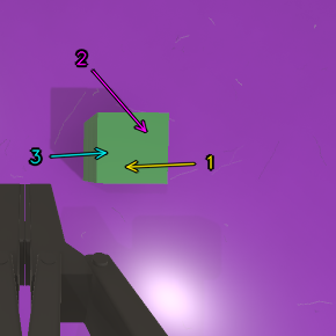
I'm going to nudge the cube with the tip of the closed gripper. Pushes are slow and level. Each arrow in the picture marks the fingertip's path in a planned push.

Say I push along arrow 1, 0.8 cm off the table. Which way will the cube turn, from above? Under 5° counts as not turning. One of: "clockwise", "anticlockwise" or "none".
clockwise
